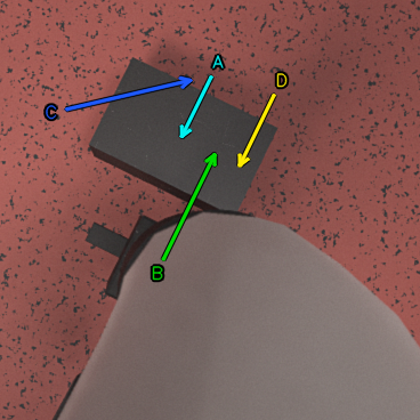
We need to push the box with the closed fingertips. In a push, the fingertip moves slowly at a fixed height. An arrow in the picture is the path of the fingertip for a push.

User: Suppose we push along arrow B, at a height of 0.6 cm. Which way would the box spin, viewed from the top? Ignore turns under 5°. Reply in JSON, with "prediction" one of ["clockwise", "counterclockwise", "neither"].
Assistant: {"prediction": "counterclockwise"}

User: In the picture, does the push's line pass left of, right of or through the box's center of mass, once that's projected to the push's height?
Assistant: Right of it

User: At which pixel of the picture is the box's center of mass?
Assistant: (178, 143)

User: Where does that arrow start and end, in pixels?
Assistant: From (163, 259) to (214, 154)
